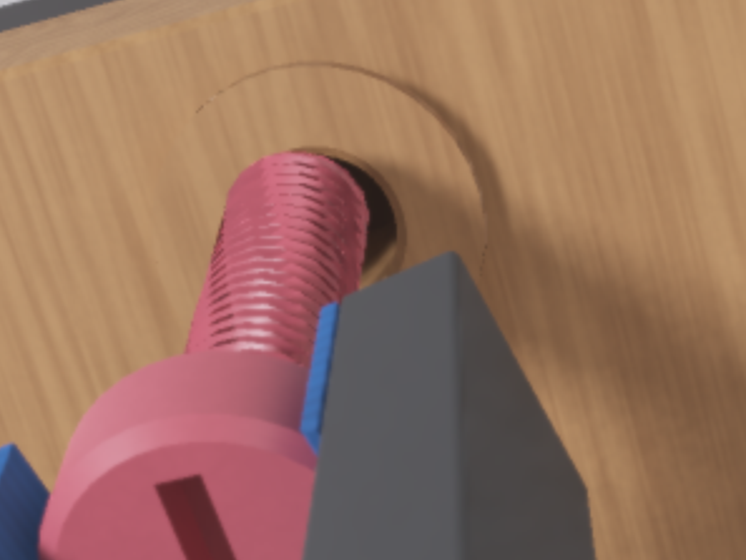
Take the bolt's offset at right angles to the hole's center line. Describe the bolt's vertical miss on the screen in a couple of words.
Too far up

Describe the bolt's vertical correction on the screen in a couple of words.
Move it down

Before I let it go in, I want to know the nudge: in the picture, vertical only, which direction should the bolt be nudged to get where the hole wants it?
Down

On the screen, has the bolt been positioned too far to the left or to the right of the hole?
It has been positioned too far to the left.

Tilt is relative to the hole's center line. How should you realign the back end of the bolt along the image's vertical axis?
Tilt it up

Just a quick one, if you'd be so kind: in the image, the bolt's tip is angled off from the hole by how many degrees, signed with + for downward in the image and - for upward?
-13°

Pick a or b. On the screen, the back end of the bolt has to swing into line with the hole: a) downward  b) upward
b
